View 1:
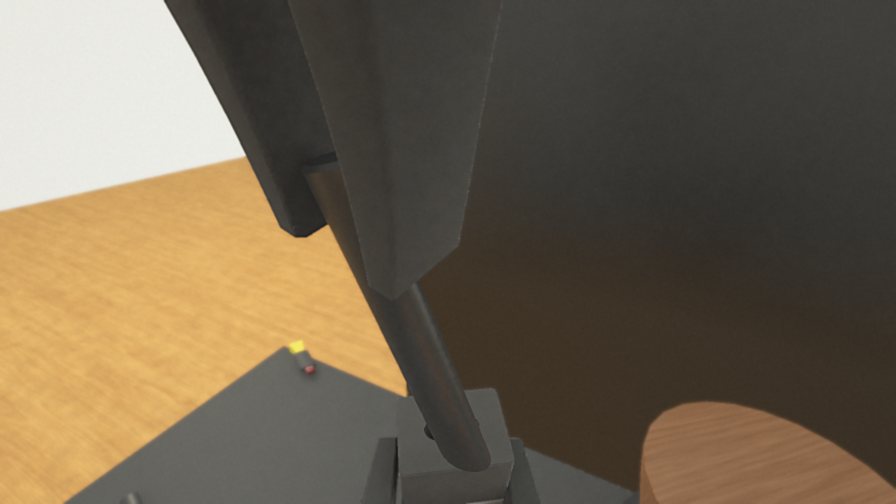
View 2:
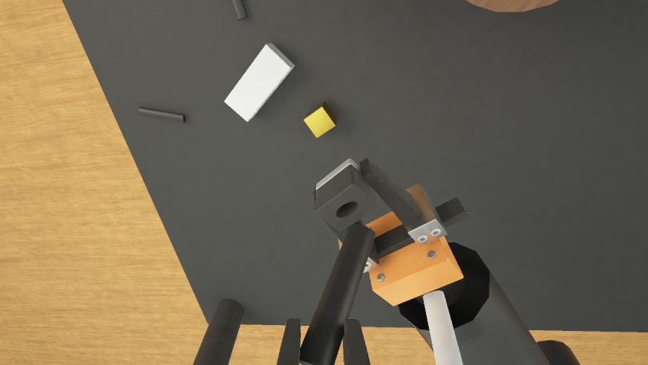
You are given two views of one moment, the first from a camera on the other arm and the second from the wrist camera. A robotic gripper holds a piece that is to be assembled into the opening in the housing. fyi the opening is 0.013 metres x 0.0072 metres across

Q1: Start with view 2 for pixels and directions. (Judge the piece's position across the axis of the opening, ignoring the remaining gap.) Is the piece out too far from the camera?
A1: Yes
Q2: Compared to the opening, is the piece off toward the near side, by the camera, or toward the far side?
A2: Toward the far side, 7.6 mm.
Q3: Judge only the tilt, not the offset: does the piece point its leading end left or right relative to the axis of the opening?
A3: Right
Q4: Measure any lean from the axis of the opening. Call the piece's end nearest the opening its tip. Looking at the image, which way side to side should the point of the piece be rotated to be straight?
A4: Left
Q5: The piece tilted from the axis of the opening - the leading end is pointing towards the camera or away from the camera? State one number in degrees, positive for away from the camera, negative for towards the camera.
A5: -1.5
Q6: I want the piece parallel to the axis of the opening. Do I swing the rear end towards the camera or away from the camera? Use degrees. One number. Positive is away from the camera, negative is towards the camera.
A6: -1.5
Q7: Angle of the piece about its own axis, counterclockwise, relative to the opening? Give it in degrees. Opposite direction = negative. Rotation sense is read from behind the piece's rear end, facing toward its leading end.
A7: -46.8
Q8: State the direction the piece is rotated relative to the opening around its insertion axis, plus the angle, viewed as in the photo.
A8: clockwise, 46.8°
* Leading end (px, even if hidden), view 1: (465, 454)
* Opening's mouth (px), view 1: (452, 427)
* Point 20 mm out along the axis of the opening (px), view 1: (455, 373)
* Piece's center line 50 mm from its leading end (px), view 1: (370, 244)
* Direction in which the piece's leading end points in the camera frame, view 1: [0.31, 0.84, 0.45]
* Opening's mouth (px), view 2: (346, 209)
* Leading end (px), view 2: (362, 229)
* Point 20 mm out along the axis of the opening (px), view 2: (349, 240)
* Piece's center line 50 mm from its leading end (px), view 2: (327, 328)
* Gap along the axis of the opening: 0.68 cm
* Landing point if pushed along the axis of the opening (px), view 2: (361, 219)
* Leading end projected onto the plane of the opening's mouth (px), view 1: (463, 470)
